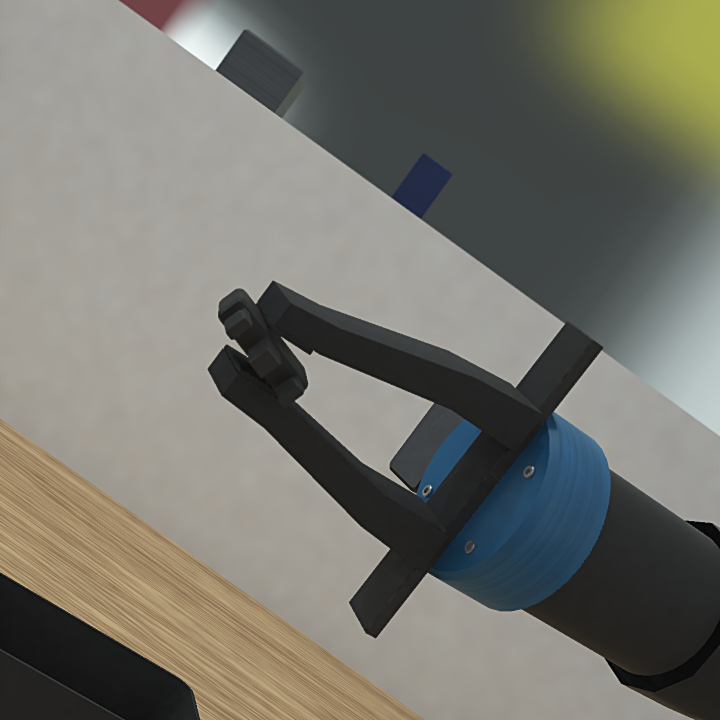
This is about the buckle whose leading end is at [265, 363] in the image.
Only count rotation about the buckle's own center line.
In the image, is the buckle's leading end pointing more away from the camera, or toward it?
toward
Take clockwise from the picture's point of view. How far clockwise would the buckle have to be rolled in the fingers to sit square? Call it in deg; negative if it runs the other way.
-17
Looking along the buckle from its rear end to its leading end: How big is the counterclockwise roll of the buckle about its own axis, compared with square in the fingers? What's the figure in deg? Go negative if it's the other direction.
17
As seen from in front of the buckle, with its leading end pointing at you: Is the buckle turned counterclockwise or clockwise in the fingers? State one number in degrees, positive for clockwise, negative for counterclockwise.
17
